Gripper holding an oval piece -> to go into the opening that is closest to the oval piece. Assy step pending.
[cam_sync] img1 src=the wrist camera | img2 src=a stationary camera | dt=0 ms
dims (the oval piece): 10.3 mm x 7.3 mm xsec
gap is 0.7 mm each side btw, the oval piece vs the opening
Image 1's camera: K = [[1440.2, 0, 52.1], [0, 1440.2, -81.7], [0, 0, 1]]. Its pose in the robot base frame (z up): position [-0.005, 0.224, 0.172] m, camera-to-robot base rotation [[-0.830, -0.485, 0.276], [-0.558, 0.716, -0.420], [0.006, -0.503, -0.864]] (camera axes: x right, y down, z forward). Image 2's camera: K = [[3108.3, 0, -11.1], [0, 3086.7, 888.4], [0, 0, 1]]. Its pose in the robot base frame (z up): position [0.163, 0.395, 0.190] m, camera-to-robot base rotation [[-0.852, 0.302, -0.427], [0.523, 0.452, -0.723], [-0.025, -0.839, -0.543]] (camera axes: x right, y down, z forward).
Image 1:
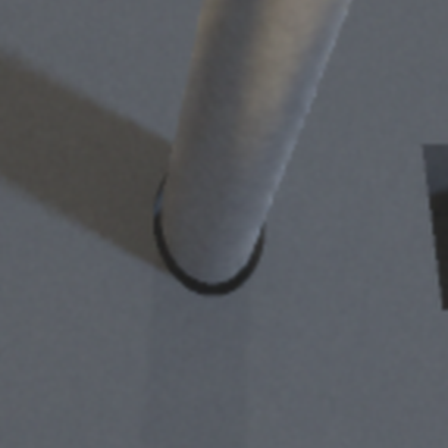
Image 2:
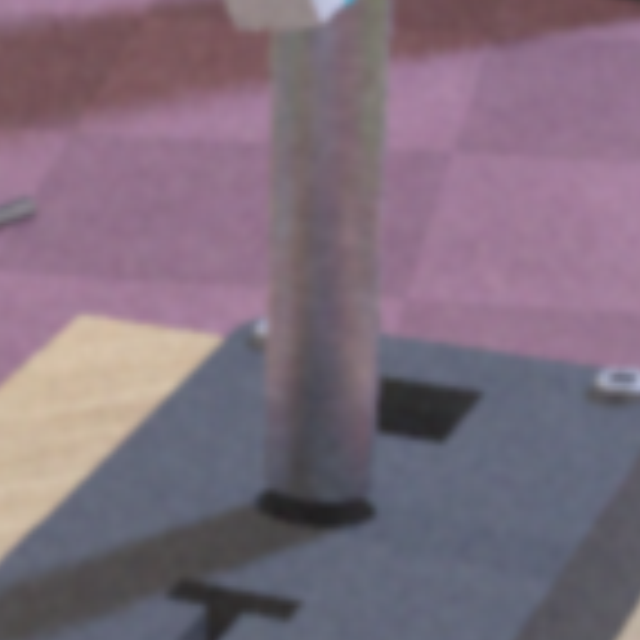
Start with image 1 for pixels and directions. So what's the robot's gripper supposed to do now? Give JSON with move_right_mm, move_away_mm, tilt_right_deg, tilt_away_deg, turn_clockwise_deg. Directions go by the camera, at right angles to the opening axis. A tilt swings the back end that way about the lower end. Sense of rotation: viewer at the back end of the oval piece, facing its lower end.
{"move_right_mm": 0.1, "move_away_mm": 0.5, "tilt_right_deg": 0, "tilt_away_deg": 0, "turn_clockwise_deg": 0}
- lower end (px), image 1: [209, 216]
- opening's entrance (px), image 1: [209, 221]
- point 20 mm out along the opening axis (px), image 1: [239, 123]
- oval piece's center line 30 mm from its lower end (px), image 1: [259, 45]
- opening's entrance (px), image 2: [314, 506]
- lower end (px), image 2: [318, 483]
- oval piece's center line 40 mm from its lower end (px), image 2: [330, 54]
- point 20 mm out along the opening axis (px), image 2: [321, 302]
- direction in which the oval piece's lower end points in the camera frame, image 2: [0.03, 0.84, 0.54]
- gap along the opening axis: 2.6 mm
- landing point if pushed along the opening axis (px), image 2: [317, 508]
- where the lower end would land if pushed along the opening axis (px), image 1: [205, 227]
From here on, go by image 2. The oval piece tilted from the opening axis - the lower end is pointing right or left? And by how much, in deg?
0°
